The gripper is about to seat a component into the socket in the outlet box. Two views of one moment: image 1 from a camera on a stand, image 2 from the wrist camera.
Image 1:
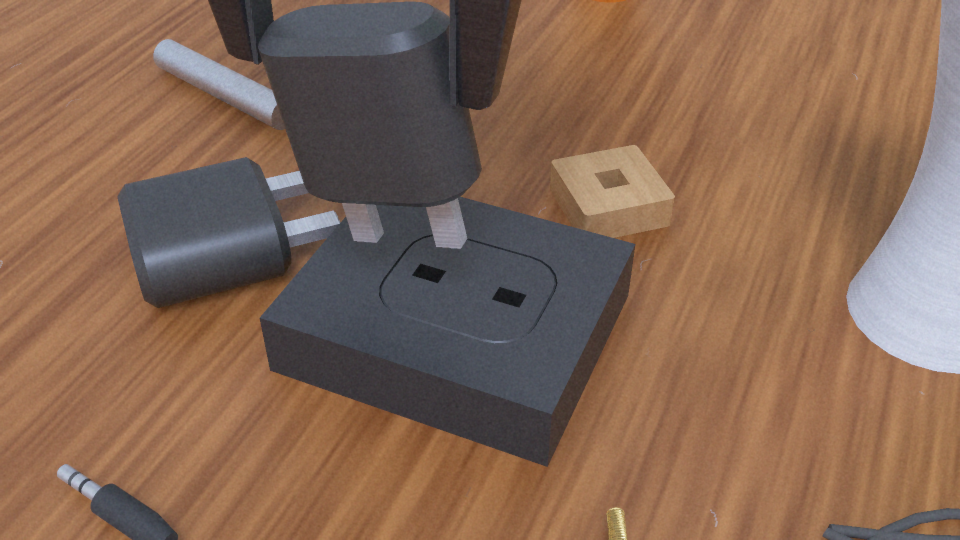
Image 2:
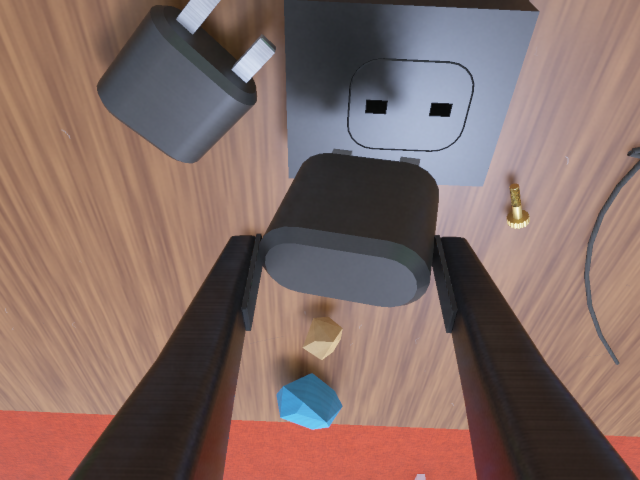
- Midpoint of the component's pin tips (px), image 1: (410, 241)
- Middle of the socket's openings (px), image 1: (468, 285)
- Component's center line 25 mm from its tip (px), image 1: (384, 149)
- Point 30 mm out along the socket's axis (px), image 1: (468, 189)
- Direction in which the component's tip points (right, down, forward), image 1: [0.19, 0.80, 0.57]
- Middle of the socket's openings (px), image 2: (408, 108)
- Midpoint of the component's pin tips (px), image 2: (376, 158)
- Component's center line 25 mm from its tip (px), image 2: (362, 202)
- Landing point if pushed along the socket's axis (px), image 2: (373, 130)
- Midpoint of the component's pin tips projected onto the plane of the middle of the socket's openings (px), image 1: (413, 295)
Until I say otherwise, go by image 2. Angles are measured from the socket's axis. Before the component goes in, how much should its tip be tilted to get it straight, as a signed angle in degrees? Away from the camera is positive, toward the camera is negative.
-4°
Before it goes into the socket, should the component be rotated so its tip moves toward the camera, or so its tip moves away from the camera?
It should be rotated so its tip moves toward the camera.
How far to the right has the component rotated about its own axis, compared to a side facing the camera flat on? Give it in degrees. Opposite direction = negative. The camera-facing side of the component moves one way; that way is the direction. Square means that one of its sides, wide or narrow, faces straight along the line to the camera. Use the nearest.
-12
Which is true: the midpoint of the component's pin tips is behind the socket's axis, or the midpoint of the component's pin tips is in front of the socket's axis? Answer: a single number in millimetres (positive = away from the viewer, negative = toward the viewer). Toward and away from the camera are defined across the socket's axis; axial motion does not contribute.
+5.9
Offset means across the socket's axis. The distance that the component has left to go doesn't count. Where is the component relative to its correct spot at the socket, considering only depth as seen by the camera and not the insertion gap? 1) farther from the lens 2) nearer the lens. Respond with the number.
1
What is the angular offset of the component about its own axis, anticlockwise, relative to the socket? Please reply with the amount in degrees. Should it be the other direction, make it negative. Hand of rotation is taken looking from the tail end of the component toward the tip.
+3
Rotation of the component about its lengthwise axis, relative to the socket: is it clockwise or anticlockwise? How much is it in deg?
Anticlockwise, 3°
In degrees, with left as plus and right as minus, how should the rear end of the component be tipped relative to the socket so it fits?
-12°
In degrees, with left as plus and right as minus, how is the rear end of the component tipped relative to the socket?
+12°
